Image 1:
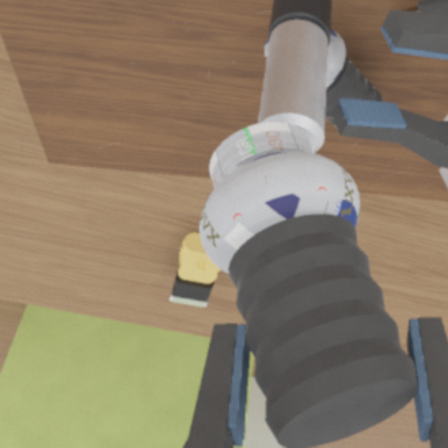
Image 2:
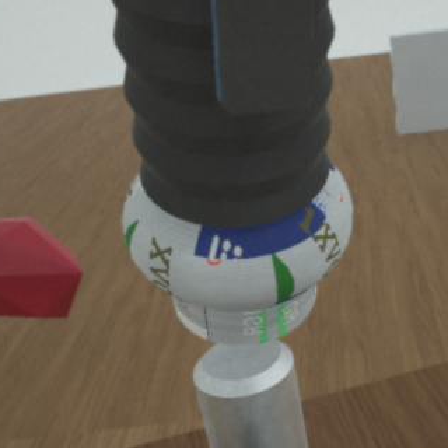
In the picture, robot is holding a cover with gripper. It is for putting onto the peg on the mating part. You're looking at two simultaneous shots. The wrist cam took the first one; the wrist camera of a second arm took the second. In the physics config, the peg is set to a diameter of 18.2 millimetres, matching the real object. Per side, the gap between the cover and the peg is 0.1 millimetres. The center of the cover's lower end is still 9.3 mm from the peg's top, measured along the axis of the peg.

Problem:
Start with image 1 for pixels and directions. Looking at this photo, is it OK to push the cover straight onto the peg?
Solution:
No. Tilt the cover's rear end 20° to the left and 4° away from the viewer, pivoting on its leading end. Shift the cover 7 mm to the right and 3 mm away from the viewer. Then guide it straight on.
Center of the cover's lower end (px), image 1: (261, 158)
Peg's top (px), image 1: (289, 142)
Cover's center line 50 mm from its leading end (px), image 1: (324, 344)
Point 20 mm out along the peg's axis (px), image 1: (284, 204)
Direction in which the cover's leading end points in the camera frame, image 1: [-0.31, -0.70, 0.65]
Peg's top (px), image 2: (241, 356)
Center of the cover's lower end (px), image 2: (245, 289)
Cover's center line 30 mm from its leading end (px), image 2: (235, 159)
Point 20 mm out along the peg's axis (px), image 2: (221, 257)
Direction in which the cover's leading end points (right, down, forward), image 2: [-0.03, 0.74, 0.67]
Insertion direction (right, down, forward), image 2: [0.12, 0.91, 0.40]
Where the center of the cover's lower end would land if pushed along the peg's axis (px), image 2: (253, 332)
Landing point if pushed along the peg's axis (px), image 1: (264, 131)
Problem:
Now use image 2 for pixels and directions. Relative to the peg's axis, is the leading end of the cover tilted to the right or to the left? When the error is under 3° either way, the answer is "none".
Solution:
Left
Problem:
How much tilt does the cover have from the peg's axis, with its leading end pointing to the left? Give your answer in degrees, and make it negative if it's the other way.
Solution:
4
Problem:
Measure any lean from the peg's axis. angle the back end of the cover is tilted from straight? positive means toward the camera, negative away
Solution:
+20°
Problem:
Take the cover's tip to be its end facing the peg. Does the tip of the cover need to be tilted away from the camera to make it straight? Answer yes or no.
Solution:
no
